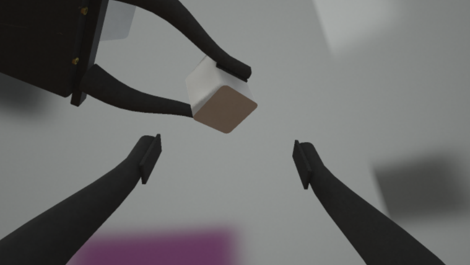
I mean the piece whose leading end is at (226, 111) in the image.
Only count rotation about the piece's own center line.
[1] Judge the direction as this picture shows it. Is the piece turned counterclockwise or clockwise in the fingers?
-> Clockwise
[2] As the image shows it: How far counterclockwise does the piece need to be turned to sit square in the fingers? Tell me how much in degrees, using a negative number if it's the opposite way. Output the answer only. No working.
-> 13.8
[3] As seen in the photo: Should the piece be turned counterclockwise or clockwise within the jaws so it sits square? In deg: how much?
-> 13.8° counterclockwise
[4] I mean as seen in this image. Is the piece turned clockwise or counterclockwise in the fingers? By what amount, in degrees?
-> 13.8° clockwise
